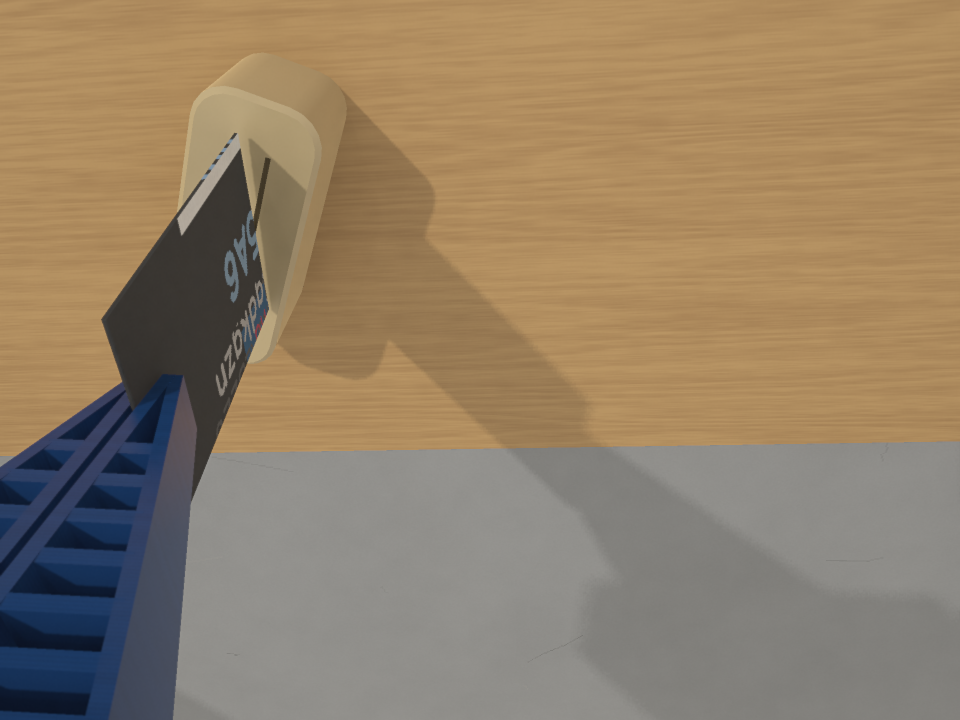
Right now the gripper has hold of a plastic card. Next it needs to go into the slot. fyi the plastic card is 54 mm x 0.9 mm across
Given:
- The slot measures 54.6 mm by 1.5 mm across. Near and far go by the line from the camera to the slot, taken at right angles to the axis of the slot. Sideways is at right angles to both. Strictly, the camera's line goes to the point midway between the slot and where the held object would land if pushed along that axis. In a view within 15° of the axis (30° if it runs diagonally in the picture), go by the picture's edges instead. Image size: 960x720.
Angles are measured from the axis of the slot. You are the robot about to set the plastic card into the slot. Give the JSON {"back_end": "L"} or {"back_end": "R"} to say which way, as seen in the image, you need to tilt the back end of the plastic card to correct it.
{"back_end": "L"}
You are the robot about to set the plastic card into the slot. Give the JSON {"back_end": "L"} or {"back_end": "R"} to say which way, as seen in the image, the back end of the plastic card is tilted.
{"back_end": "R"}
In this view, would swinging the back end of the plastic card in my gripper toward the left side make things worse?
No
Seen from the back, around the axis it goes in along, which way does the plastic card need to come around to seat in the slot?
Clockwise
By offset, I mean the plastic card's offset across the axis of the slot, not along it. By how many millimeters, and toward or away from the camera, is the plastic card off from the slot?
6.5 mm toward the camera.
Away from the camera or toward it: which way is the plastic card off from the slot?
toward
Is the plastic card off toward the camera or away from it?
toward
